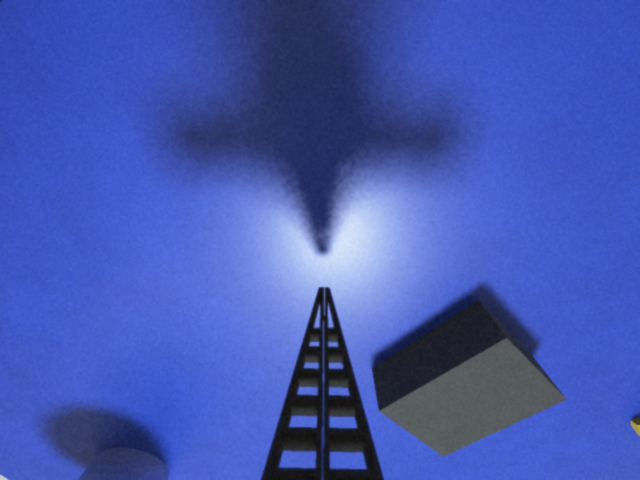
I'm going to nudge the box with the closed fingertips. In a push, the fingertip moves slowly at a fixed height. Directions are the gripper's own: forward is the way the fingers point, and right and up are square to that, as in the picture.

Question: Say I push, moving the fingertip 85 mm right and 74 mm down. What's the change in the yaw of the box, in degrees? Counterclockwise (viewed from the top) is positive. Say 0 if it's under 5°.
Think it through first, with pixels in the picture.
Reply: The push goes from [324, 291] to [468, 395].
In the picture, it goes mostly right.
The center of mass is at [460, 382]. Projected to the push's height, it's at [465, 393].
The push's line passes through the center of mass.
Pushing right, through the center of mass, slides it with almost no turn.
Answer: 0
